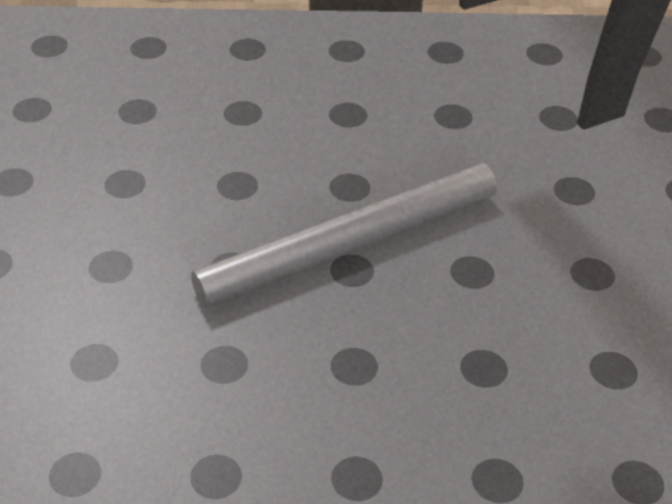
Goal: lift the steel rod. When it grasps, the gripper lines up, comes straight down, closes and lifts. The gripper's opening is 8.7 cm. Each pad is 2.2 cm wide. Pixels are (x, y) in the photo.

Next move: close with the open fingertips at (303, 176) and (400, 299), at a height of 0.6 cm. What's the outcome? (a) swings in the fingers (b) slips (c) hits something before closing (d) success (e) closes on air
d
